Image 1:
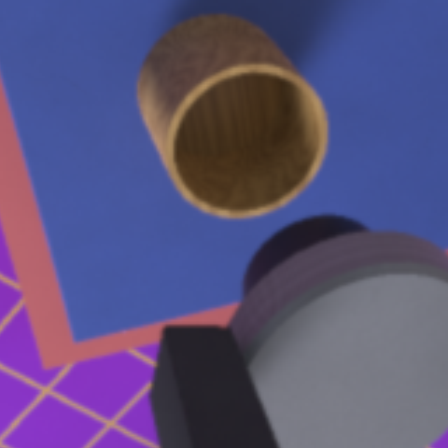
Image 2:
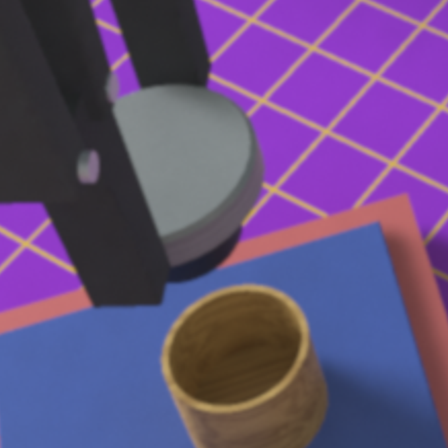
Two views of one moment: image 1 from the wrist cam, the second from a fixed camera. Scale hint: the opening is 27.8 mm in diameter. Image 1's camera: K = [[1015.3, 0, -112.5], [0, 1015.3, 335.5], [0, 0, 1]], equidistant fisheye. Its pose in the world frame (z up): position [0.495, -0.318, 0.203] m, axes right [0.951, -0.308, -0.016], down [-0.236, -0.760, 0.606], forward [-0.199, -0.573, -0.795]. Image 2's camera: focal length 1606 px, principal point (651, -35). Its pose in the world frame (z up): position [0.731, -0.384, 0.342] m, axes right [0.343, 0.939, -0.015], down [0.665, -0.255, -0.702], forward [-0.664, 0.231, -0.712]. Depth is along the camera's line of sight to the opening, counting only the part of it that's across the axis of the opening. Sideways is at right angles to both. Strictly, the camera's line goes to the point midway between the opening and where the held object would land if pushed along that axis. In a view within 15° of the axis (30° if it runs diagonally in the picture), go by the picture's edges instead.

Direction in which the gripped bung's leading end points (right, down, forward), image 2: [0.04, 0.70, 0.71]
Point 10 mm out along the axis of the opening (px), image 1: (265, 170)
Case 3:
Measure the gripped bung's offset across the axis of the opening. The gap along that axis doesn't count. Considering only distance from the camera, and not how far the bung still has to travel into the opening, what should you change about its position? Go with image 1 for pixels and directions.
Move it closer to the camera
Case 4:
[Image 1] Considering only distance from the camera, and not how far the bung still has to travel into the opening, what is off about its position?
It is too far from the camera
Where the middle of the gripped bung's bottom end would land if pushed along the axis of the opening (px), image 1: (242, 154)
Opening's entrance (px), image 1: (248, 144)
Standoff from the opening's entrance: 39 mm
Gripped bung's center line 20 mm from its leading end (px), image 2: (157, 171)
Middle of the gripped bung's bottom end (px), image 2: (184, 234)
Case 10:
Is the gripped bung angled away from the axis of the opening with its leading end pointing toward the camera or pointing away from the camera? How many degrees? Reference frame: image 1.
Toward, 1°
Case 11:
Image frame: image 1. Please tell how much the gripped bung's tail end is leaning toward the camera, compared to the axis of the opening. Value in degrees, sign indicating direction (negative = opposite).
-1
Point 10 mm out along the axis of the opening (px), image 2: (225, 320)
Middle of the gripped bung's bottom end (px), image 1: (313, 279)
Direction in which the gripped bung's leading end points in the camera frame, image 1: [0.02, -0.63, 0.78]
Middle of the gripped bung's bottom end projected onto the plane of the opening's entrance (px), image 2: (225, 343)
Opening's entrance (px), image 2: (235, 346)
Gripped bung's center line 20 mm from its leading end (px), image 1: (358, 368)
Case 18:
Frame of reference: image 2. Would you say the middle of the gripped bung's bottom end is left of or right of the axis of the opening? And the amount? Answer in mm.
Left, 2 mm
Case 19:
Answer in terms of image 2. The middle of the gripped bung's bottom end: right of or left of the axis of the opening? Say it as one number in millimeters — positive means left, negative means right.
2
